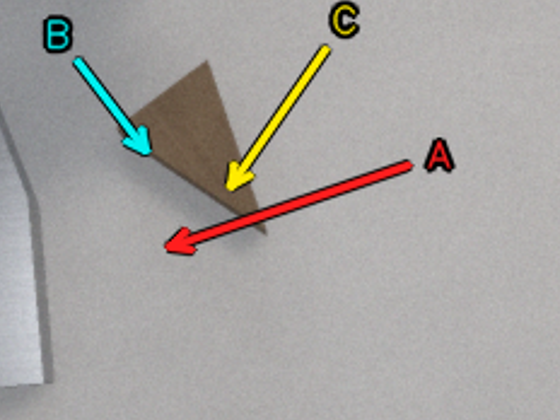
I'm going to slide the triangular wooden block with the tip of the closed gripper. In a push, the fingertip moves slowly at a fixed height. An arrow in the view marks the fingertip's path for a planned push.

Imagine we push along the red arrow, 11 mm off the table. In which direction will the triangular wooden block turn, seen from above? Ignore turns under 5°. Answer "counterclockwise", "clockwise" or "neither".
clockwise
